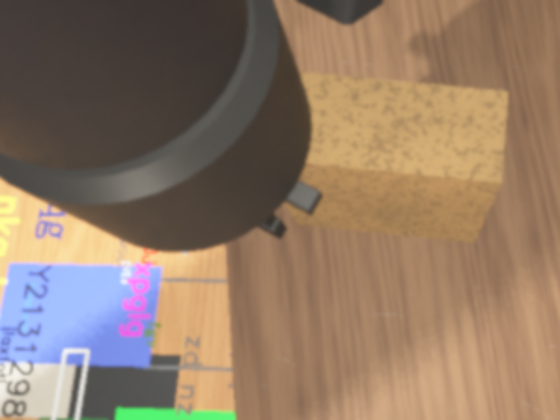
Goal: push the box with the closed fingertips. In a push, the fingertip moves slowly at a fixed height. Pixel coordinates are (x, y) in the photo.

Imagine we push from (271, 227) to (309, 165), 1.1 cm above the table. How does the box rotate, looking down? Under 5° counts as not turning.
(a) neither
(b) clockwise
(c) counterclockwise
b
